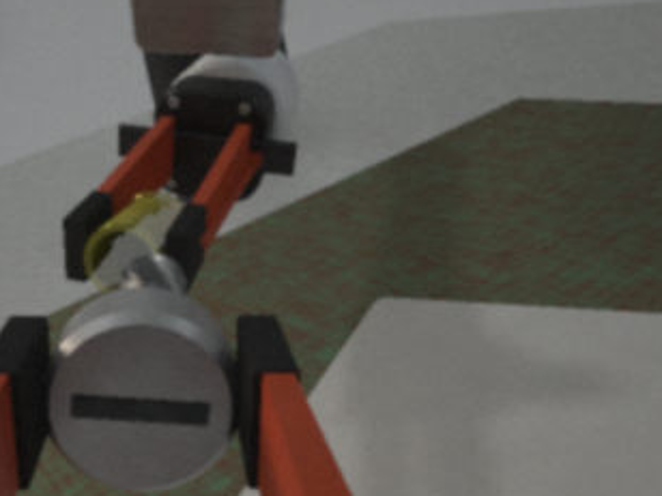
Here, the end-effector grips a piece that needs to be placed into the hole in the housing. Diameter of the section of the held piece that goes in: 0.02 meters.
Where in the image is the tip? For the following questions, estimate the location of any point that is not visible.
[152, 283]
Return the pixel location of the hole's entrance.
[122, 262]
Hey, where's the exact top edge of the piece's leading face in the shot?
[152, 254]
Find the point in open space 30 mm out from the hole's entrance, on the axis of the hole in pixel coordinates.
[97, 290]
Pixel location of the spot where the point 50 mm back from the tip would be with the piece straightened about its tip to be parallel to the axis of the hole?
[108, 345]
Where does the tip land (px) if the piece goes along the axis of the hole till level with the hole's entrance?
[164, 267]
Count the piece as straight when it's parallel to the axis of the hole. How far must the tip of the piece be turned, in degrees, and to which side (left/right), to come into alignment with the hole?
10.1 degrees, right
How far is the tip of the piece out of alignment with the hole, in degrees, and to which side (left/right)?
10.1 degrees, left
